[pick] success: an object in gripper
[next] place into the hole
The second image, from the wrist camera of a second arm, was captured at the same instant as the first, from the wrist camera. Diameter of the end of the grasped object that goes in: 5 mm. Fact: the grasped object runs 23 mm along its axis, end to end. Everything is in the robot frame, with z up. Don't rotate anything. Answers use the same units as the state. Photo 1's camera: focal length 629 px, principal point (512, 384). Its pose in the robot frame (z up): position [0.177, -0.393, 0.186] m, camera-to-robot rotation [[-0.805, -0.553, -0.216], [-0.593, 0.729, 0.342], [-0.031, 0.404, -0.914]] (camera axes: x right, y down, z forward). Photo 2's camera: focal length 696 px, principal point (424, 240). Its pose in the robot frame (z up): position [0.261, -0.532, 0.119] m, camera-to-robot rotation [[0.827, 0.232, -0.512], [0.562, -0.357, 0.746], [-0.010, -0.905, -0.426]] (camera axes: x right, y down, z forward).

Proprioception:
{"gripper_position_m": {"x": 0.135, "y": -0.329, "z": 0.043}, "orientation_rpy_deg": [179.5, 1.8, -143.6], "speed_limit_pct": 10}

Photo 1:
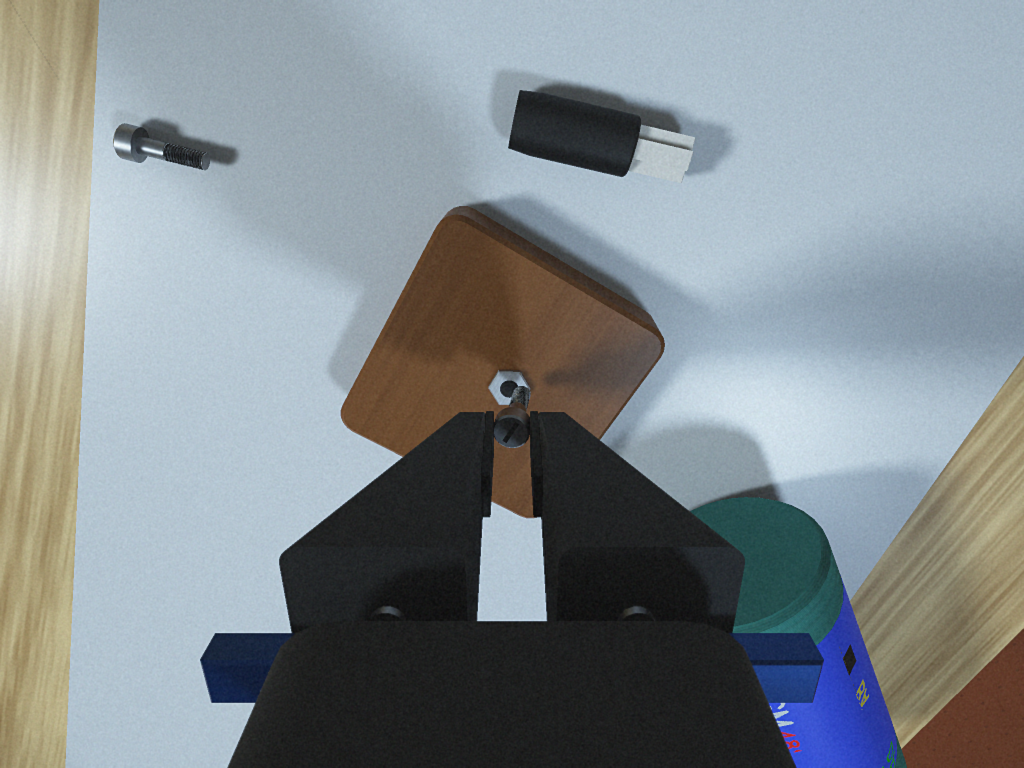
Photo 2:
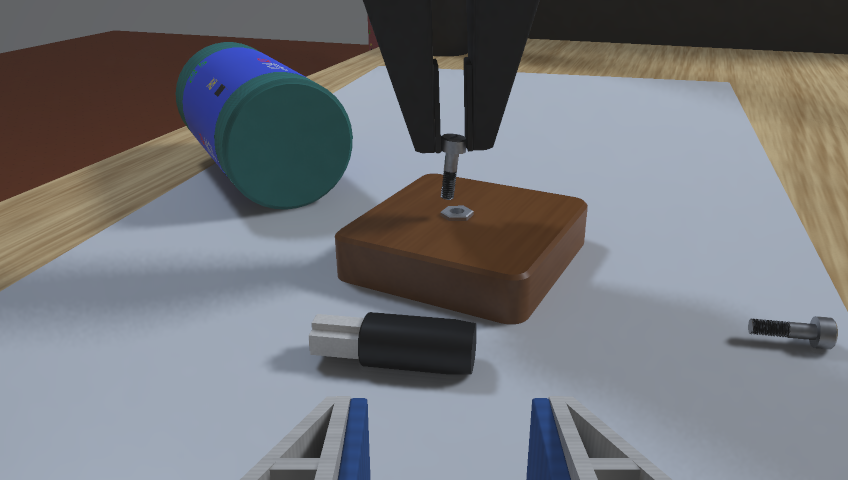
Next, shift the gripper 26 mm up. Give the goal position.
{"x": 0.135, "y": -0.329, "z": 0.069}
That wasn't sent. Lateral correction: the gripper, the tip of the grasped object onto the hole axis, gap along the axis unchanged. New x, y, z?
{"x": 0.137, "y": -0.326, "z": 0.043}
